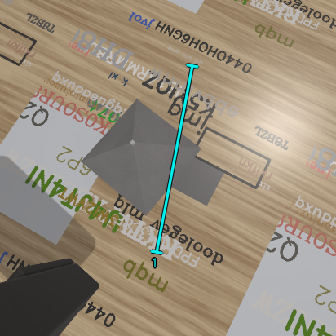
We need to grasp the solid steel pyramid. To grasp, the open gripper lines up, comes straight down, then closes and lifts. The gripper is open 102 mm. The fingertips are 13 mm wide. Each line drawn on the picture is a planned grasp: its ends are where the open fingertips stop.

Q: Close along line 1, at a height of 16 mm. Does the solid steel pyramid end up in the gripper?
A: No.
